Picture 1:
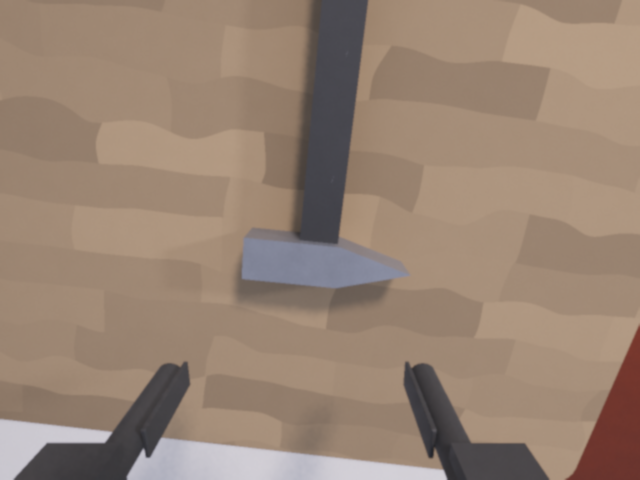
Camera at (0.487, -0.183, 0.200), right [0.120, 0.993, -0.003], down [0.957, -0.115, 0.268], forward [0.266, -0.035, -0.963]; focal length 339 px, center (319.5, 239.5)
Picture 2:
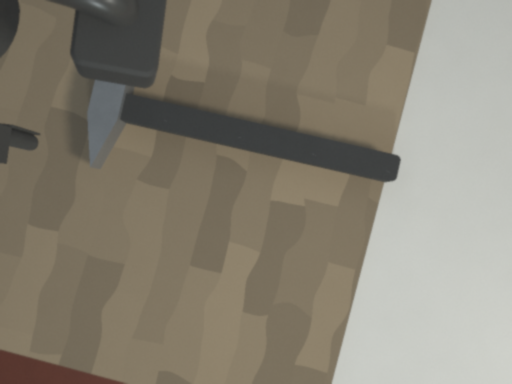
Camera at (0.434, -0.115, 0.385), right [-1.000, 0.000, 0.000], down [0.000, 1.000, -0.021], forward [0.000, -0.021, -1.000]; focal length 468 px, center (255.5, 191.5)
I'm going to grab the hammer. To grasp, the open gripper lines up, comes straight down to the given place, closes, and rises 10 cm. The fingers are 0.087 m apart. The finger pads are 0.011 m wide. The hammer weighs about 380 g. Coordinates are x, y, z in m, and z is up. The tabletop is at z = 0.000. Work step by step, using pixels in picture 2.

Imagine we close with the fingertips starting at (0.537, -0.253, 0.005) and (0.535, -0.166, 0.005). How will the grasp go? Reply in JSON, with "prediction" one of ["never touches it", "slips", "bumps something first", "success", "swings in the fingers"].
Open fingertips: (129, 34) and (131, 139)
Their height above the table: 0.005 m
Way in: clear.
The fingers overlap it by 0.019 m from their tips.
Width at the pads: 0.055 m
Once gripped, the pads press on it about 15° from head-on.
Weight: about 380 g
Center of mass: (131, 105), 0.013 m horizontally from the middle of where it's gripped
The pads can hold that.
Answer: {"prediction": "success"}
